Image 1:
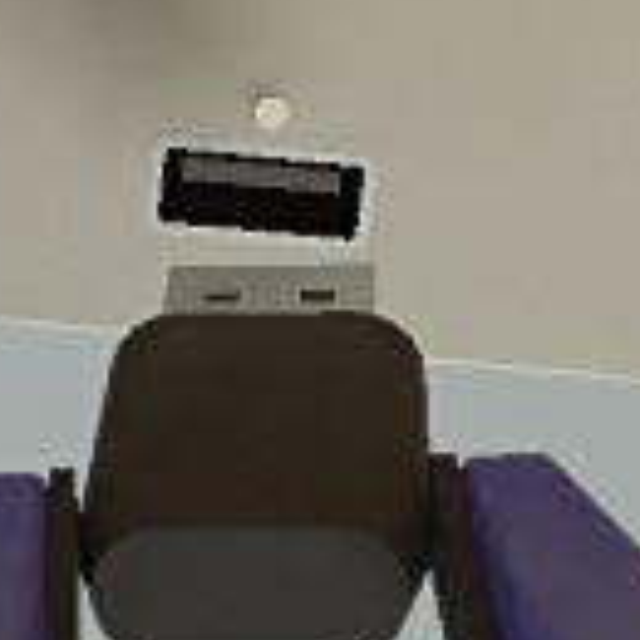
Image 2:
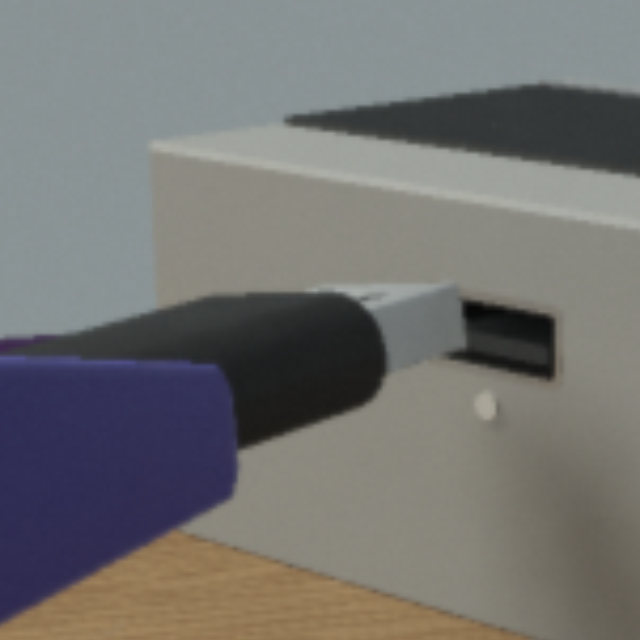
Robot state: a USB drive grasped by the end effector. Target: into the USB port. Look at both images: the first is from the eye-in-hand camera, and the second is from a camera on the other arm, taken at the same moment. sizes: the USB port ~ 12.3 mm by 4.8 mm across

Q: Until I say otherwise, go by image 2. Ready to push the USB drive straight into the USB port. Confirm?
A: No. Tilt the USB drive's rear end 3 degrees toward the top of the picture and 6 degrees away from the viewer, pivoting on its tip. Twist it 9 degrees clockwise, as seen from its rear end. Shift the USB drive 2.9 mm toward the bottom of the picture and 0.7 mm away from the viewer. Then guide it straight in.

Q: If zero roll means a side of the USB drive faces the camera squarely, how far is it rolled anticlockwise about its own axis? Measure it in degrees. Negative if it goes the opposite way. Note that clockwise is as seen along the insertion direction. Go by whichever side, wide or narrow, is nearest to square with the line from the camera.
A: -13
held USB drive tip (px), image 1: [273, 301]
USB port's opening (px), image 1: [261, 193]
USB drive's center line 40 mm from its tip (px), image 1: [250, 595]
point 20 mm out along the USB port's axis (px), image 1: [292, 315]
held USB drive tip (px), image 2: [394, 316]
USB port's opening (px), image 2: [490, 335]
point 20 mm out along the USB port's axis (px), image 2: [296, 383]
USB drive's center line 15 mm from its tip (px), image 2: [257, 359]
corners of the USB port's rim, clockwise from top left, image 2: [427, 290], [556, 316], [555, 382], [427, 354]
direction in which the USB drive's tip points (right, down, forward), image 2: [0.55, -0.33, 0.77]
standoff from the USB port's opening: 10.2 mm
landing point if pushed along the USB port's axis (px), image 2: [488, 294]
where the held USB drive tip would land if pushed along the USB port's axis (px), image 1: [258, 240]
